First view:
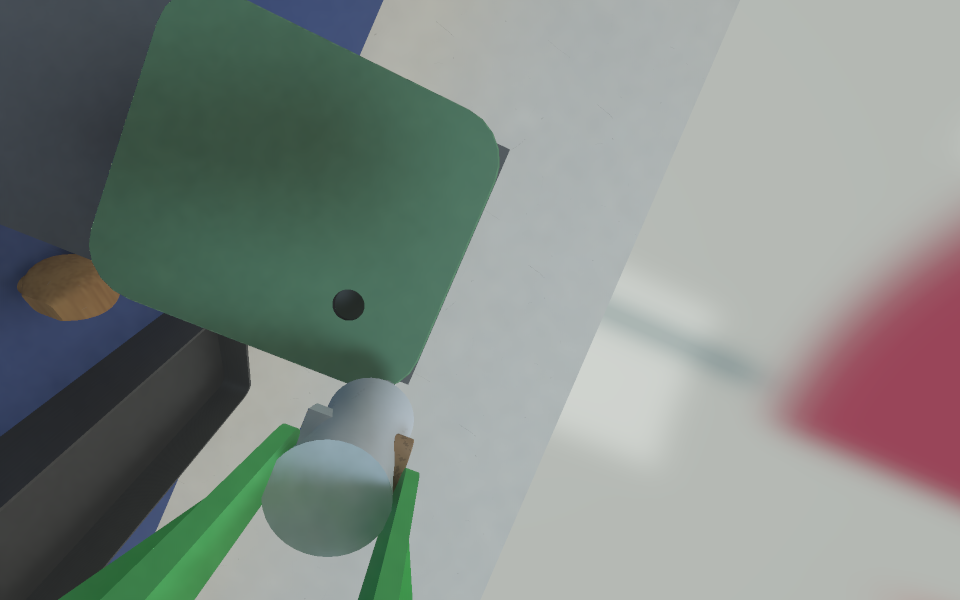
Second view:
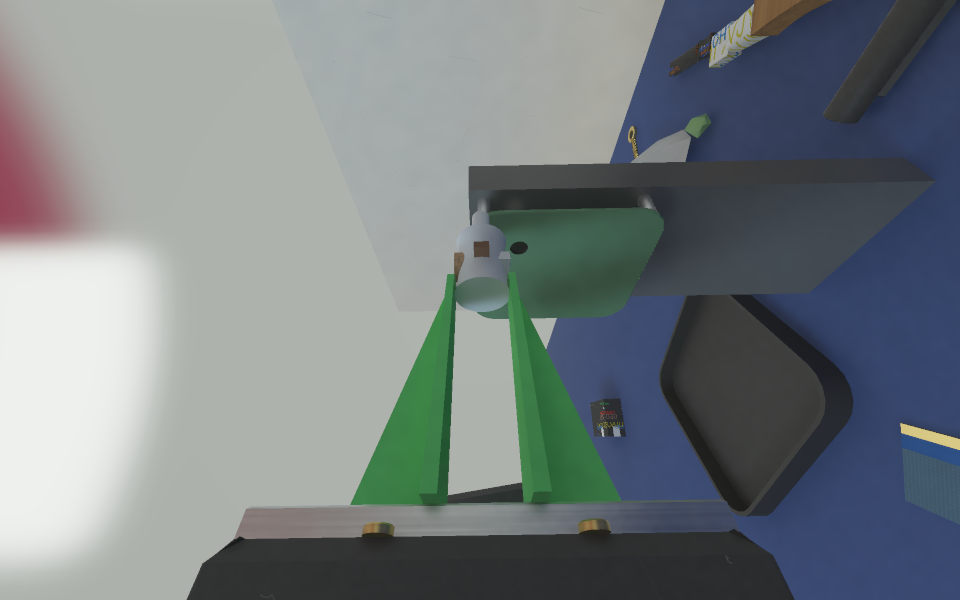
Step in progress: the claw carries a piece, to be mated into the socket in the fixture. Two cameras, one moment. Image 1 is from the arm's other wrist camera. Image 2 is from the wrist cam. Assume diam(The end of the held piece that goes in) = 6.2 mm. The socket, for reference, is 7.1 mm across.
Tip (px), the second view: [480, 217]
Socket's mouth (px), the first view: [348, 305]
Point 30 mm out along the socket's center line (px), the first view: [283, 336]
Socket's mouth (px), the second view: [519, 248]
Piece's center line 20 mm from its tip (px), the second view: [481, 256]
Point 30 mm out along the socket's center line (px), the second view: [525, 308]
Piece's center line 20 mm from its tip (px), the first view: [361, 436]
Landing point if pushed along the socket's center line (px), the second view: [480, 217]
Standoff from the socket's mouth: 0 mm
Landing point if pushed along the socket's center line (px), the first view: [384, 391]

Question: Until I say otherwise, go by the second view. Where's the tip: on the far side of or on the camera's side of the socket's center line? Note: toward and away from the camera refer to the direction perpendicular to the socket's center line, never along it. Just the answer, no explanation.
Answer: Camera's side

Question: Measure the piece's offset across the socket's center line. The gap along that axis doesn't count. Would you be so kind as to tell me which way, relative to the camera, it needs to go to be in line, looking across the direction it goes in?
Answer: Away from the camera
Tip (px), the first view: [384, 392]
